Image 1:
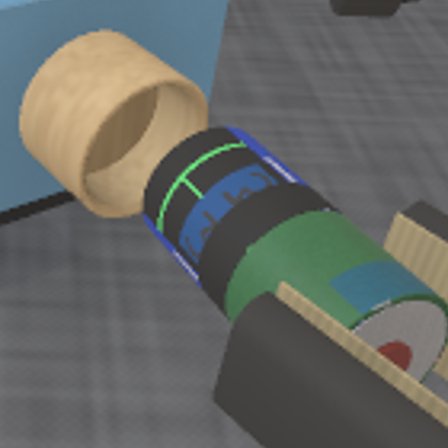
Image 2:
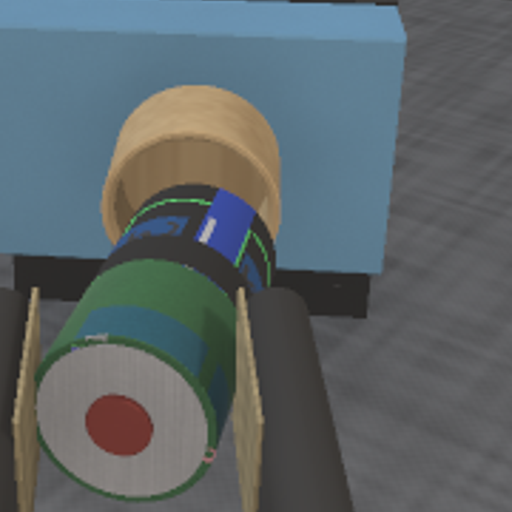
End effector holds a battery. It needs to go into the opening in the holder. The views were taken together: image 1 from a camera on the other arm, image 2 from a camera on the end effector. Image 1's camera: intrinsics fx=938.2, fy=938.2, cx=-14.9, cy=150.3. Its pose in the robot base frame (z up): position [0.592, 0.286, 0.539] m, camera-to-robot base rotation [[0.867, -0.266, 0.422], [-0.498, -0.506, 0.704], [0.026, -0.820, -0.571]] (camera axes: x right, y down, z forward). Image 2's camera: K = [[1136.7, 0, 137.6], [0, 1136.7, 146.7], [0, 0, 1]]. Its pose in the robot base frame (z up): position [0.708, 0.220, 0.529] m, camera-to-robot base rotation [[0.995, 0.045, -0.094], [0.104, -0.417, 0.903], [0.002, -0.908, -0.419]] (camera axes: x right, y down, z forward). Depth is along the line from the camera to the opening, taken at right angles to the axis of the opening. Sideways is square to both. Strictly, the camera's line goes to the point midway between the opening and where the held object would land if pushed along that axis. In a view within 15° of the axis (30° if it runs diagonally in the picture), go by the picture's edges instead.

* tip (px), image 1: x=201, y=185
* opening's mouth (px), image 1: x=146, y=151
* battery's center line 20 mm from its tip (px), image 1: x=263, y=246
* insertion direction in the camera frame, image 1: [-0.50, -0.51, 0.70]
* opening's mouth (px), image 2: x=190, y=212
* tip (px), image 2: x=200, y=252
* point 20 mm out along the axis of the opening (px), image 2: x=182, y=269
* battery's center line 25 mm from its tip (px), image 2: x=165, y=326
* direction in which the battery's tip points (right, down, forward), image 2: [0.26, -0.36, 0.90]
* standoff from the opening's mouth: 13.8 mm
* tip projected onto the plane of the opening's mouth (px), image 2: x=204, y=214
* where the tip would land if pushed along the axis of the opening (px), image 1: x=156, y=148

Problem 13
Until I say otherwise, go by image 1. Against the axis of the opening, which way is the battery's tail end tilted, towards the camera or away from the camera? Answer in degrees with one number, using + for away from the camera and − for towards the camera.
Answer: -8

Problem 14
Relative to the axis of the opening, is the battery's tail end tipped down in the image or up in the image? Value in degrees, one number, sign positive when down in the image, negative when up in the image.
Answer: 4

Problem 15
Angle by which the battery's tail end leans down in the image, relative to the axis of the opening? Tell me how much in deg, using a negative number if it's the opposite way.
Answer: 4

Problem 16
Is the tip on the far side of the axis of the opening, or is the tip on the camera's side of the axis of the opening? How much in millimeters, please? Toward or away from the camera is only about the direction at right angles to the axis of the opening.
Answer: 2.0 mm to the far side

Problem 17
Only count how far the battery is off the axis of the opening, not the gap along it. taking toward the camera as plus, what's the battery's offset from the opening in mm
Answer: -2.0 mm

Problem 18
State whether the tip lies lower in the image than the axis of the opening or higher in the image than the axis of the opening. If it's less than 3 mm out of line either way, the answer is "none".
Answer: none
